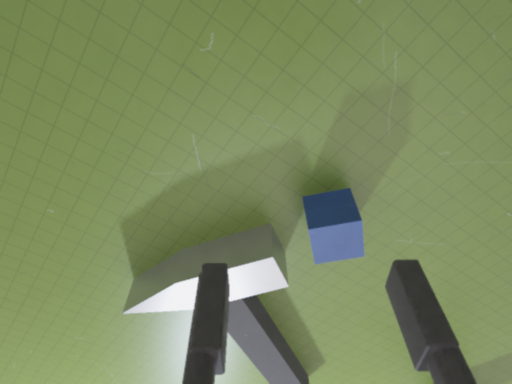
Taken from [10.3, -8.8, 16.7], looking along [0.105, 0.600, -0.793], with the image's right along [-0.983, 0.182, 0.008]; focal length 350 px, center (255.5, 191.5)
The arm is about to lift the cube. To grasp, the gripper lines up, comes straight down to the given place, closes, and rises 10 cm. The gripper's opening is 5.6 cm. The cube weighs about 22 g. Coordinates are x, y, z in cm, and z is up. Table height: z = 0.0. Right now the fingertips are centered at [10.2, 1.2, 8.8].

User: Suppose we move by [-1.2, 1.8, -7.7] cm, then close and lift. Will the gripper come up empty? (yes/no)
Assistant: yes

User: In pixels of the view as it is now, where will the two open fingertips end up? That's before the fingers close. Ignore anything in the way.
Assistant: [265, 183] and [366, 181]
